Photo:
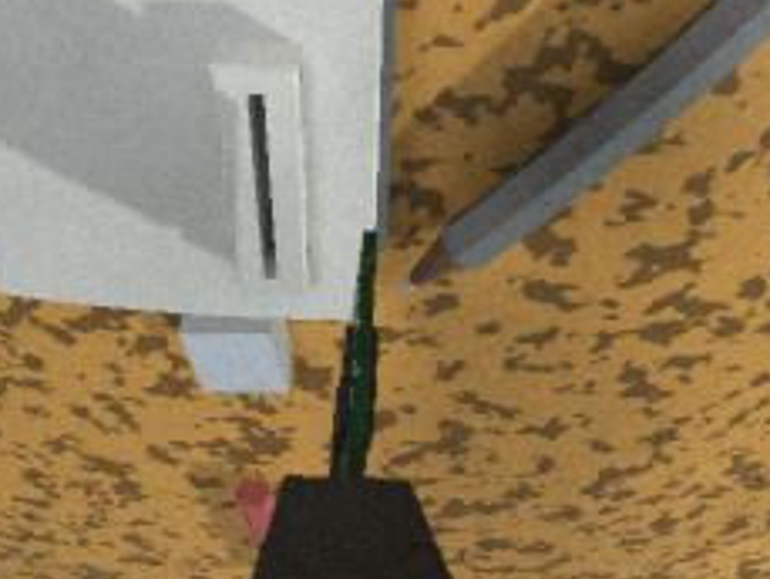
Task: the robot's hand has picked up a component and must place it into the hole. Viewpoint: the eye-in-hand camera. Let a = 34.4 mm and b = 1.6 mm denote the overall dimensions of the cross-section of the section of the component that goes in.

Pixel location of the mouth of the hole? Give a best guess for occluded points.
x=263, y=196
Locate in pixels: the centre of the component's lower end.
x=358, y=312
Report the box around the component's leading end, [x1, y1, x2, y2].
[341, 228, 377, 380]
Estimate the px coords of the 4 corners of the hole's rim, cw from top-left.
x=246, y=94, x=263, y=95, x=278, y=279, x=263, y=278
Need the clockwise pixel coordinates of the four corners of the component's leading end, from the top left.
x=363, y=228, x=377, y=229, x=353, y=380, x=341, y=379
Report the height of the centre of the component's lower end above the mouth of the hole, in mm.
8.7 mm
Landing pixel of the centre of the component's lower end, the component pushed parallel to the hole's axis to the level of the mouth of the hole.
x=358, y=259
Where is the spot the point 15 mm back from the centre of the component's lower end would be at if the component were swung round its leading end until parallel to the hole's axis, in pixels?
x=357, y=415
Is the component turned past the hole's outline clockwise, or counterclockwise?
clockwise
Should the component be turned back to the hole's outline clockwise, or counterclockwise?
counterclockwise
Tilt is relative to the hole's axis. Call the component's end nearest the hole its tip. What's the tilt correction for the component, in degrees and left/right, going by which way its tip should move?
3° left
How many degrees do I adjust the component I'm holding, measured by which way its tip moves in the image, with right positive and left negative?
-3°
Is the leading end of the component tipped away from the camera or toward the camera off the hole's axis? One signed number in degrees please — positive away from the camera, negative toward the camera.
0
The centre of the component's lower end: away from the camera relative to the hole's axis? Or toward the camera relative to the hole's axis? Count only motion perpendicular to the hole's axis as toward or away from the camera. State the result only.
Away
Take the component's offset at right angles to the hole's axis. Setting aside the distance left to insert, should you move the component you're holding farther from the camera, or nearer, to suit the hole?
Nearer
